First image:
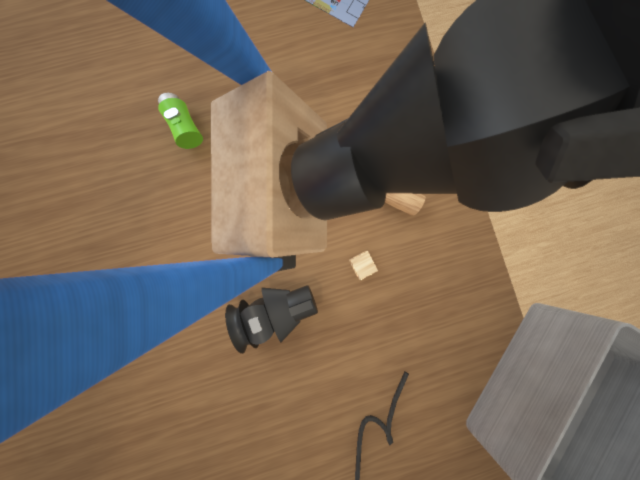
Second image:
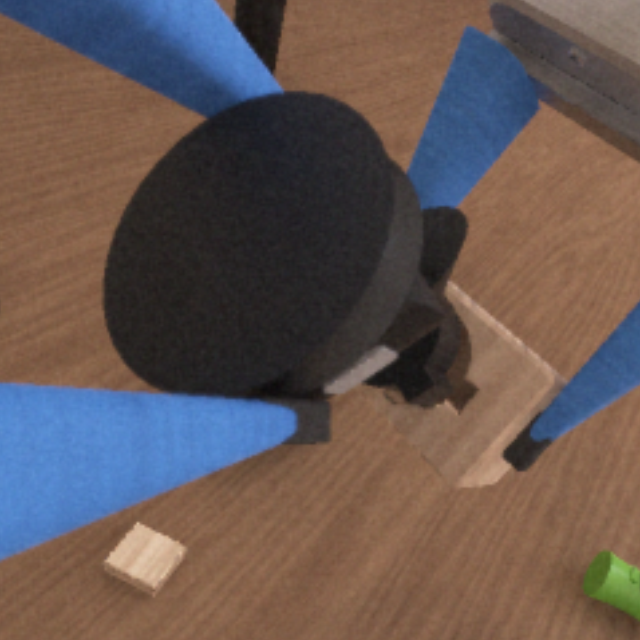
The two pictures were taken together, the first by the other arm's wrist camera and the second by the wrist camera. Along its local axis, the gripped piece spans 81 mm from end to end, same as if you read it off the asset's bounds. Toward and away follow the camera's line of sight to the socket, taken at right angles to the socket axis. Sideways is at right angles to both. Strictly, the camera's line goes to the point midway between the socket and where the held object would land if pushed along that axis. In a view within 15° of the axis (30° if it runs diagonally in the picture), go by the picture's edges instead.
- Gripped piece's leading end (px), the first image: [315, 183]
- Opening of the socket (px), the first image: [304, 181]
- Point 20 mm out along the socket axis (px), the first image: [348, 174]
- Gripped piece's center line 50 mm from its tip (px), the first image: [472, 128]
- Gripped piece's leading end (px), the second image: [408, 337]
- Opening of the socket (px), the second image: [419, 355]
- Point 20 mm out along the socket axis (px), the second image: [385, 343]
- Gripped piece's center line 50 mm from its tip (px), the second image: [329, 297]
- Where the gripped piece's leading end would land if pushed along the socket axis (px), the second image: [419, 342]
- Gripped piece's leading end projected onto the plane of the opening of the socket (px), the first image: [300, 185]

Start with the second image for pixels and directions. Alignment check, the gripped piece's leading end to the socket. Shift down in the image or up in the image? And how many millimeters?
Down, 3.5 mm

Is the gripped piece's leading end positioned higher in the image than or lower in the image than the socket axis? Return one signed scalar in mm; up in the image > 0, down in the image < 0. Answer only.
3.5

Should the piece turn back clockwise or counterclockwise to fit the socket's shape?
counterclockwise

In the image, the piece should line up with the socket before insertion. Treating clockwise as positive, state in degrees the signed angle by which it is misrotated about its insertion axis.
+17°

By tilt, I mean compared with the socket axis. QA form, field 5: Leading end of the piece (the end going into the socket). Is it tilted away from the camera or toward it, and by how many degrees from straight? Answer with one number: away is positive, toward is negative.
9°

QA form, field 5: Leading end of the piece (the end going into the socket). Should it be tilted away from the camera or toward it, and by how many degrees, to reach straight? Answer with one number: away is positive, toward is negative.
-9°
